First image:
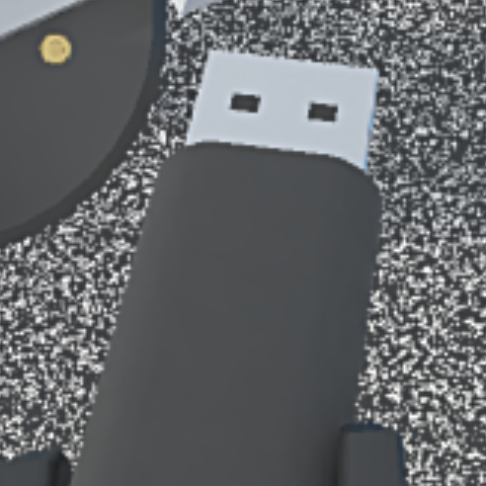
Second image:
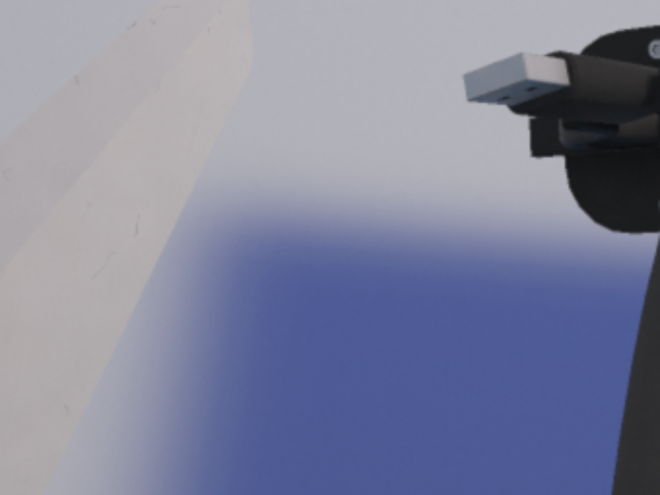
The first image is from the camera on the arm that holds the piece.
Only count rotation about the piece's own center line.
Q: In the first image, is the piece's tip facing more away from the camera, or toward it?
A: away
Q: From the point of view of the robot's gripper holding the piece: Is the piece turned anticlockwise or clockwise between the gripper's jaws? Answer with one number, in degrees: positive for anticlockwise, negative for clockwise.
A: -10
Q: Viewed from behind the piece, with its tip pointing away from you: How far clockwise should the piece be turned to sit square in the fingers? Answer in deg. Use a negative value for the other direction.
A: -10
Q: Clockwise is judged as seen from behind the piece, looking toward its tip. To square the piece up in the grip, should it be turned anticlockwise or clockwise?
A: anticlockwise
